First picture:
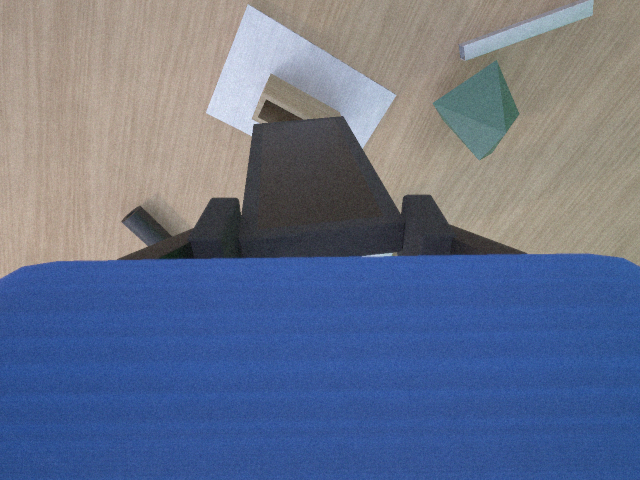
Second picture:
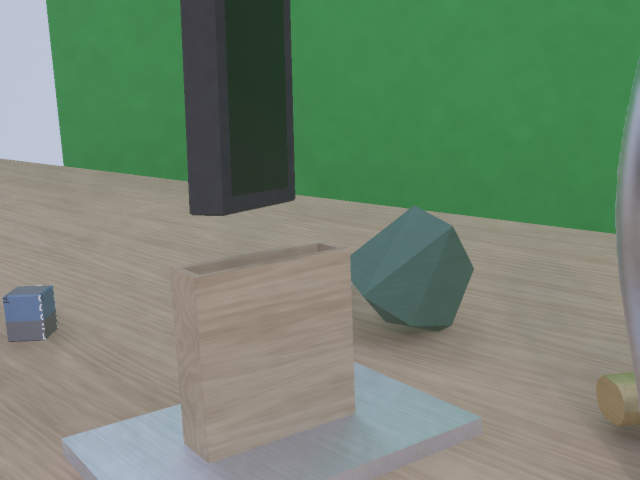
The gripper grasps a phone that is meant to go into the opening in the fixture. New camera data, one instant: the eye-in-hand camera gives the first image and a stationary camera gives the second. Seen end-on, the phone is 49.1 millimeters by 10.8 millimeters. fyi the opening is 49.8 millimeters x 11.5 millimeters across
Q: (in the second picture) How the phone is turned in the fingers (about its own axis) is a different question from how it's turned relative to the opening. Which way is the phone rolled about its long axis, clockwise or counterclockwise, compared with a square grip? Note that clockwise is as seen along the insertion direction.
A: Counterclockwise
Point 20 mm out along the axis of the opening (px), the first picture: (300, 140)
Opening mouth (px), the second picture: (262, 257)
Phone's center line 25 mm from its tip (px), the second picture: (244, 126)
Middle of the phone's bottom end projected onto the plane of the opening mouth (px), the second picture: (249, 256)
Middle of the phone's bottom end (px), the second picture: (246, 207)
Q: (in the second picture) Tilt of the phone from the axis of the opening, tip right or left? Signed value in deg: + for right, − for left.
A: -1
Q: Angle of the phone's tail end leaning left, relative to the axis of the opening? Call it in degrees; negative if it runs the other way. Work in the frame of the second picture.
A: -1
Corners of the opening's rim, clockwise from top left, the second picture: (181, 268), (317, 242), (337, 248), (199, 274)
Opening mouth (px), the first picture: (300, 128)
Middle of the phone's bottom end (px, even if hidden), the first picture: (299, 129)
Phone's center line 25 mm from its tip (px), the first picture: (302, 144)
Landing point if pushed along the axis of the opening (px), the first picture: (299, 121)
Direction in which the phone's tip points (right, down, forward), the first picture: [-0.11, -0.54, 0.84]
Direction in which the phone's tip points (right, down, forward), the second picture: [0.02, 0.99, 0.14]
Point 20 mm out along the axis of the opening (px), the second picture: (259, 194)
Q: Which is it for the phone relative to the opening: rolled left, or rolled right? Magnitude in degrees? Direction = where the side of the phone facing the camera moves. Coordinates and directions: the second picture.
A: 32 degrees right
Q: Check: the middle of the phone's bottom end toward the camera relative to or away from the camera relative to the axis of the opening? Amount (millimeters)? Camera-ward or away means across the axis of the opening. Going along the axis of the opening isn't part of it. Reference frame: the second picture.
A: 2.1 mm away
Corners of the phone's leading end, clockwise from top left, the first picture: (254, 124), (342, 116), (342, 134), (257, 142)
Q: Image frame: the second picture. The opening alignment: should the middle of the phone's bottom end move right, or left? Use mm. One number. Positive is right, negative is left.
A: 4.0
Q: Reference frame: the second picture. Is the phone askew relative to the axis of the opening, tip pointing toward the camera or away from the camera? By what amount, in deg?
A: 4 degrees toward
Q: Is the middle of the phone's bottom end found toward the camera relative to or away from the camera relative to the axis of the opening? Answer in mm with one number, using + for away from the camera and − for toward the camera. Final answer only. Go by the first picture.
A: -4.5
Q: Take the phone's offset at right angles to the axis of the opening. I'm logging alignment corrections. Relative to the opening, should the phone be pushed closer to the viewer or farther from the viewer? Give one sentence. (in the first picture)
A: It should be pushed farther from the viewer.
